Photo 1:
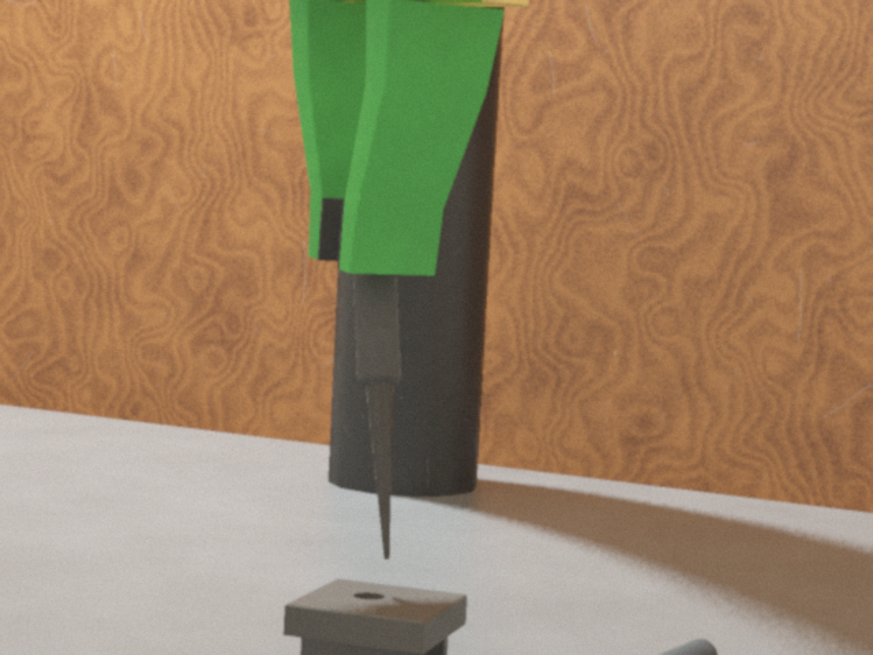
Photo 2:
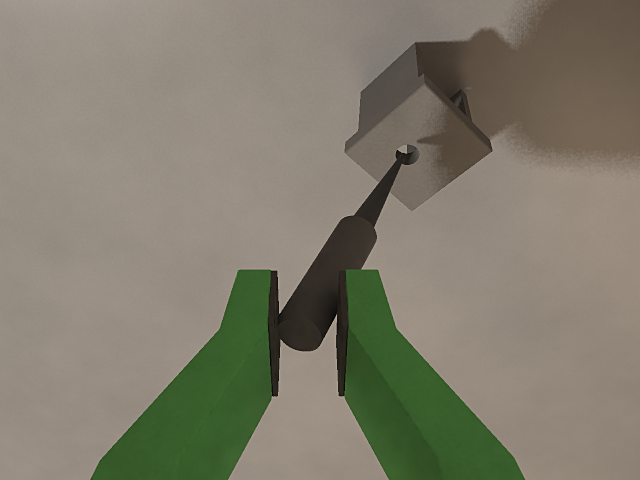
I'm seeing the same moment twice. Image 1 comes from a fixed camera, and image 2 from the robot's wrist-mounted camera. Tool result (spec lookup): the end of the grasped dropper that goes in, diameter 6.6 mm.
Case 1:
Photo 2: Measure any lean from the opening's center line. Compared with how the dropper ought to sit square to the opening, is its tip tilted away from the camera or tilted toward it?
Away from the camera

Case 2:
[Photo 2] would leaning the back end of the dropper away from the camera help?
yes

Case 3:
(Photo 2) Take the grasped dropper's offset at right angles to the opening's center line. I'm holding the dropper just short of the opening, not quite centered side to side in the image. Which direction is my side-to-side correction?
Rightward.

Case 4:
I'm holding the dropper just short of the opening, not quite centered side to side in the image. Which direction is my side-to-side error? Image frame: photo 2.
Leftward.

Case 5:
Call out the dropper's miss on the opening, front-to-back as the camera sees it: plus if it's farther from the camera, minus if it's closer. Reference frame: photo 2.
-5.0 mm

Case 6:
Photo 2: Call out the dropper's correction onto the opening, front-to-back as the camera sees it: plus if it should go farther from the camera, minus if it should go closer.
+5.0 mm

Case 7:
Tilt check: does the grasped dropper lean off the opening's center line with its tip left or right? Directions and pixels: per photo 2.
Right

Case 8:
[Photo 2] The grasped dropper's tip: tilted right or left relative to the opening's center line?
Right
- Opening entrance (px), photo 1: [369, 596]
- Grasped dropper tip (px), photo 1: [386, 559]
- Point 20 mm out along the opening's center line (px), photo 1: [373, 509]
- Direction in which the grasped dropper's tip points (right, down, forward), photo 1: [0.05, 0.98, -0.22]
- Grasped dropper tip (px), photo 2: [403, 154]
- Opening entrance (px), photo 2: [407, 154]
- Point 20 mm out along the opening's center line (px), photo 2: [409, 191]
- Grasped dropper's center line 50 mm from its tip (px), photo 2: [345, 251]
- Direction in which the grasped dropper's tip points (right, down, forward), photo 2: [0.37, -0.56, 0.74]
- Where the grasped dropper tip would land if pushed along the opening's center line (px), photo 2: [402, 141]
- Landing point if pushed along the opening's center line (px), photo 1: [385, 593]
